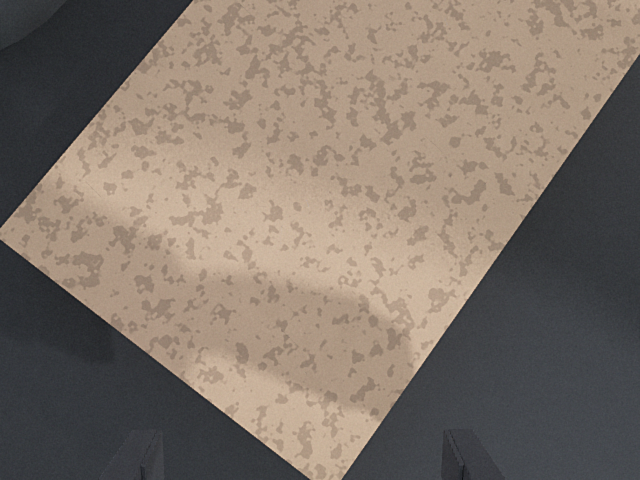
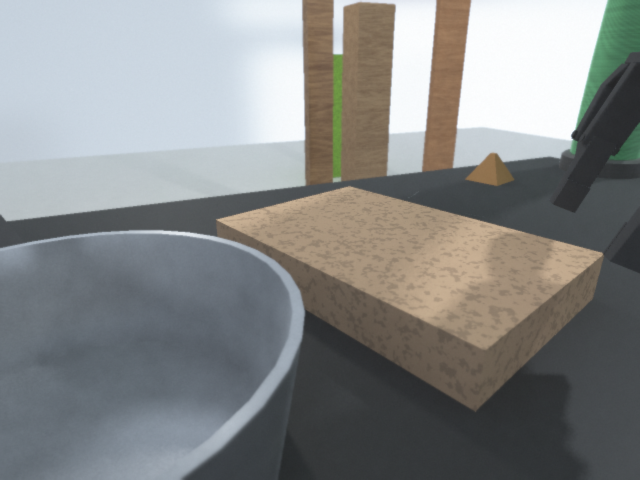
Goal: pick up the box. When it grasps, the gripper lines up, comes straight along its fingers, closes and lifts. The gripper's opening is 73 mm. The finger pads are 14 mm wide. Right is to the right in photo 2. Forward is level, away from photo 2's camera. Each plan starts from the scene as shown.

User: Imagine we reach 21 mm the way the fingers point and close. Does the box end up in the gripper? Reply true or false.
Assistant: false

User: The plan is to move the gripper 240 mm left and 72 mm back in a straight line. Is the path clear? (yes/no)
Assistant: no

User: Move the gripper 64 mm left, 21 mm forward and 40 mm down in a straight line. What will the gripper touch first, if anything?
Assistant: The box
